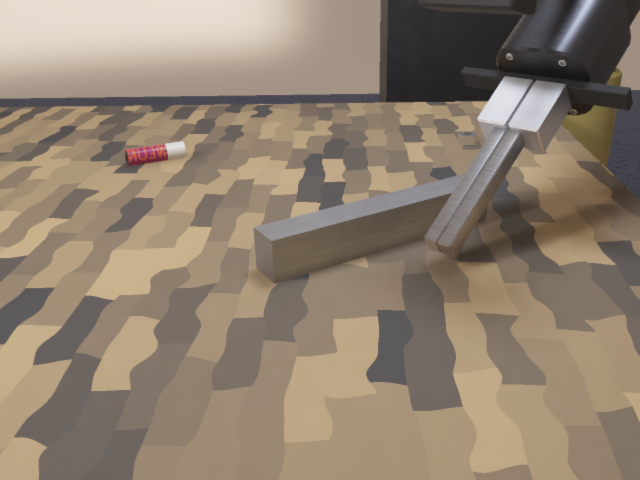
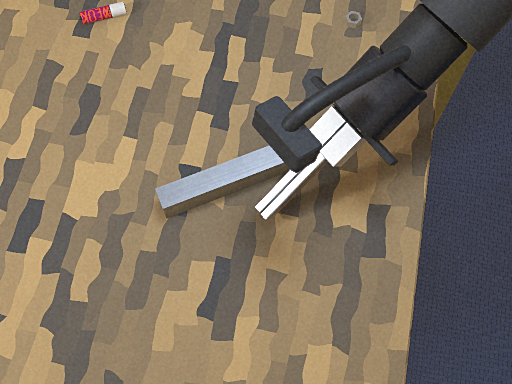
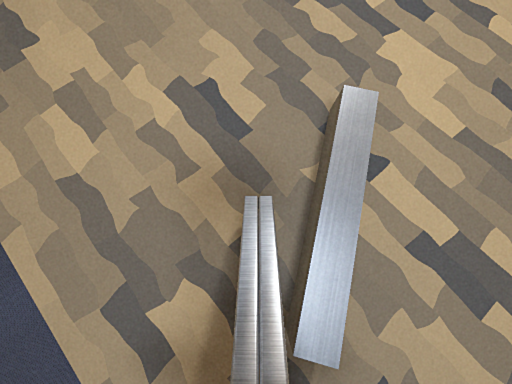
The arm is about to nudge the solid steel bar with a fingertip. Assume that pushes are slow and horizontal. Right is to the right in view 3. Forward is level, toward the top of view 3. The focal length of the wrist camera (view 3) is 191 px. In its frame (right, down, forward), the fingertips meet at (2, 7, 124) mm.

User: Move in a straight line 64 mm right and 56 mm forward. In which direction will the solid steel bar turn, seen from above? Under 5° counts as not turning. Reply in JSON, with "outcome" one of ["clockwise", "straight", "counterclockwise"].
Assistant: {"outcome": "clockwise"}
